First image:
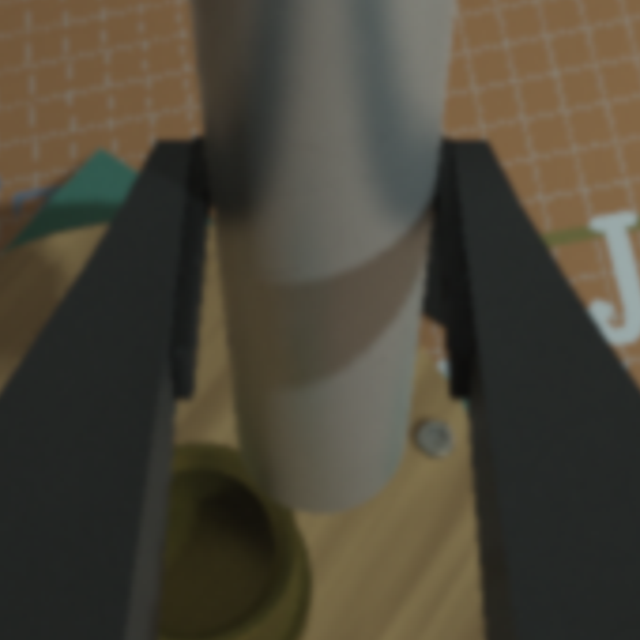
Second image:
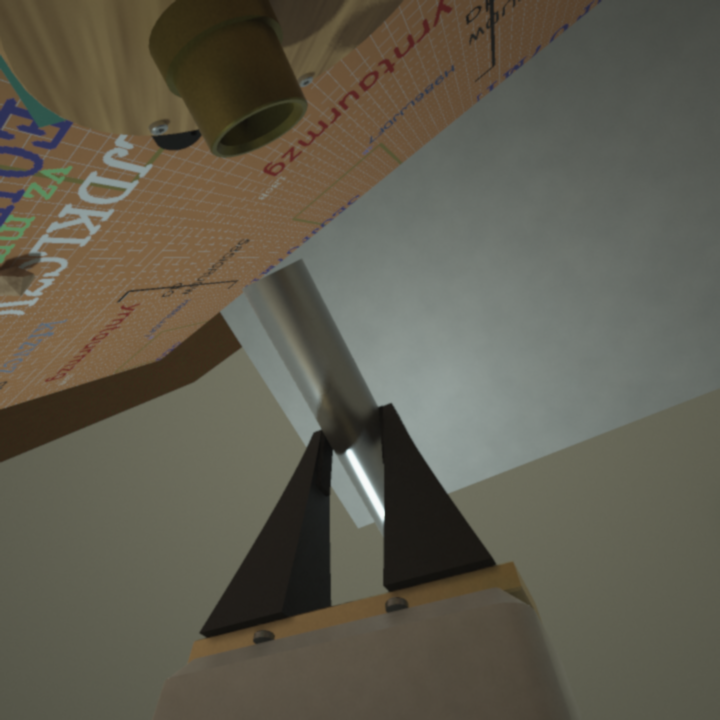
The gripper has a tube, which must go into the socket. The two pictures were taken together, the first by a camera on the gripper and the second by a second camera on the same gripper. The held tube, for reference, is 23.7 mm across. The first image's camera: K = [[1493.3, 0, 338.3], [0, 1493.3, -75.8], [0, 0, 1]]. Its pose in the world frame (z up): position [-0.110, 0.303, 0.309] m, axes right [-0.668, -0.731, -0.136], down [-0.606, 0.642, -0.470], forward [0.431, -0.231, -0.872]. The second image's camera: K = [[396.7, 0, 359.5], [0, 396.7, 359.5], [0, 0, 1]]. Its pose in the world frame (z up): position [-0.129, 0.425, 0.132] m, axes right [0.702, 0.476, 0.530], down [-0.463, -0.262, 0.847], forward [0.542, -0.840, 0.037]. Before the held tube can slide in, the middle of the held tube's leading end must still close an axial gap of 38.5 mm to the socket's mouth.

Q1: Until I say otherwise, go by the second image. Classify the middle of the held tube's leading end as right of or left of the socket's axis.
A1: Left
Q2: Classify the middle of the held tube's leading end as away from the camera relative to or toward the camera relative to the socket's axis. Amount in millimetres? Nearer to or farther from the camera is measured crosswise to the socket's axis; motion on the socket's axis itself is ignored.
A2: Away, 8.8 mm
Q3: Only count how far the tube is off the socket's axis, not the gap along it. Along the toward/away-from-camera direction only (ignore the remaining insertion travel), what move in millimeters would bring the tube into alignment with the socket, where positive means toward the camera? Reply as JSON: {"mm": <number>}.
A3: {"mm": 8.8}
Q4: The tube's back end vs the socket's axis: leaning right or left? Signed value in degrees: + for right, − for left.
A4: 0
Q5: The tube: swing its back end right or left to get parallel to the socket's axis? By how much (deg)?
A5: 0 degrees
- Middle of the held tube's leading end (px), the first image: (321, 427)
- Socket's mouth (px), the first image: (194, 543)
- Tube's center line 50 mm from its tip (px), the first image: (322, 255)
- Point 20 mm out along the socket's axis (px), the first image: (186, 498)
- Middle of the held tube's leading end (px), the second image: (272, 273)
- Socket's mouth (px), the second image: (260, 130)
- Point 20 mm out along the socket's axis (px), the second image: (292, 194)
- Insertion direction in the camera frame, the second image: [-0.44, -0.86, -0.27]
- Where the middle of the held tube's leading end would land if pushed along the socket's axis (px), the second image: (212, 164)
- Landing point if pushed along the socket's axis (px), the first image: (321, 522)
